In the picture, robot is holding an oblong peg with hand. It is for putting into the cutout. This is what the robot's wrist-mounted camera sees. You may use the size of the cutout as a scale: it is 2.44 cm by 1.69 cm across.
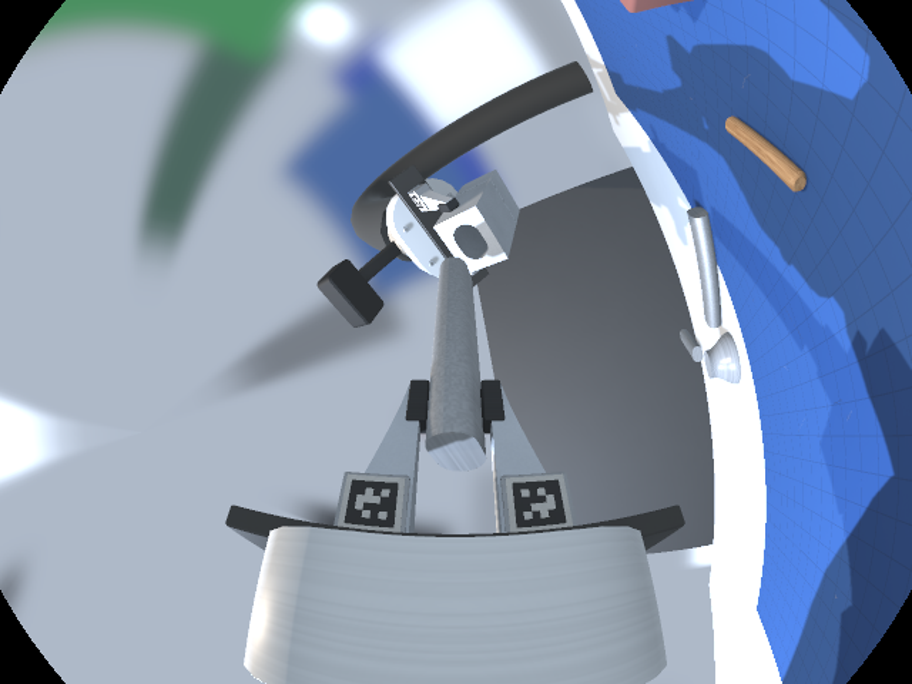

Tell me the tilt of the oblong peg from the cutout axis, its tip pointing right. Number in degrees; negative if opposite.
-11
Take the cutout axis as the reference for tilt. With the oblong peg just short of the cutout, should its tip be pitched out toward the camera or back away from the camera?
Out toward the camera
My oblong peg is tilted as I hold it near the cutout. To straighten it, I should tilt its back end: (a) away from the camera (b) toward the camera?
a
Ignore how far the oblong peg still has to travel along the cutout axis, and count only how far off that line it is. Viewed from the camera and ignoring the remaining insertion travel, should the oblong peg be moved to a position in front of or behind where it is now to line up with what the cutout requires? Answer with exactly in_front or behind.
in_front
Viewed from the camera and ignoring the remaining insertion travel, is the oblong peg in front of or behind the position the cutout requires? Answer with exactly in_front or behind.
behind
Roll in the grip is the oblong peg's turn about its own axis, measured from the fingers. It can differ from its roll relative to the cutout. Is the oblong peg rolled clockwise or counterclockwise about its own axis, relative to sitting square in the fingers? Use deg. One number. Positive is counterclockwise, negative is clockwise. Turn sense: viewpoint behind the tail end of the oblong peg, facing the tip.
19
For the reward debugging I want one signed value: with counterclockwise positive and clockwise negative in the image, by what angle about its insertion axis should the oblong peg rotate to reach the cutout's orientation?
13°
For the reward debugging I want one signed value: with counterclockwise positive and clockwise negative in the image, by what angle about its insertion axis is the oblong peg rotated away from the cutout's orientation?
-13°
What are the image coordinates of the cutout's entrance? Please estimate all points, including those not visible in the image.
(470, 242)
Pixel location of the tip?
(456, 275)
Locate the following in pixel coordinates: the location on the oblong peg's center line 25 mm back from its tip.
(456, 299)
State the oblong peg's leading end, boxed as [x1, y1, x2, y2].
[439, 257, 472, 292]
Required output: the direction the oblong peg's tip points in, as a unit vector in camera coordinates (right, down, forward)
[0.00, -0.63, 0.77]
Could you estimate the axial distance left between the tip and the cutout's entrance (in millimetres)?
24.2
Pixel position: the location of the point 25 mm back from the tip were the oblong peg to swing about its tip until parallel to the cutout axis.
(443, 304)
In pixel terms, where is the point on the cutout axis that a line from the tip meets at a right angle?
(460, 264)
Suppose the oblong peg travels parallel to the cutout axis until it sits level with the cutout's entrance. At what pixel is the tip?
(466, 252)
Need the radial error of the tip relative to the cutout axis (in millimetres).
7.9
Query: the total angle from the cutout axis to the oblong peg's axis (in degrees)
17
